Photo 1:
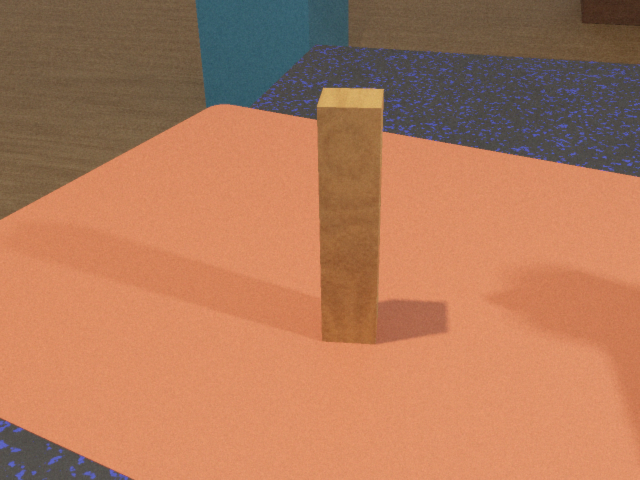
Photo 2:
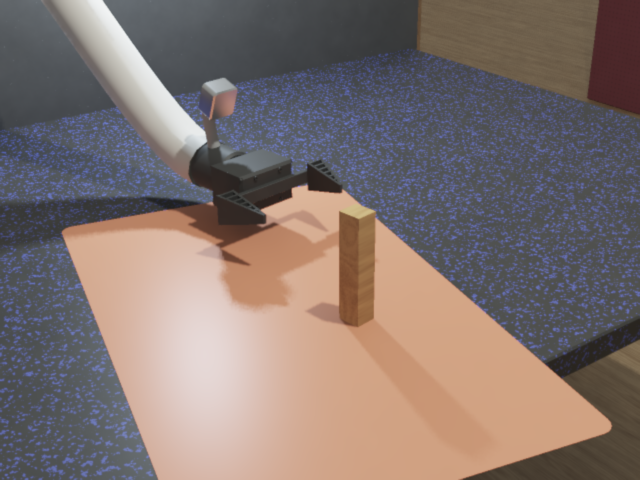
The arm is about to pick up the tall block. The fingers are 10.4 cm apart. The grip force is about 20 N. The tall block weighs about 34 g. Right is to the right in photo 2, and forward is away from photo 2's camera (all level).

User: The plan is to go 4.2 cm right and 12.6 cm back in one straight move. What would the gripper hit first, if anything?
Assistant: Nothing
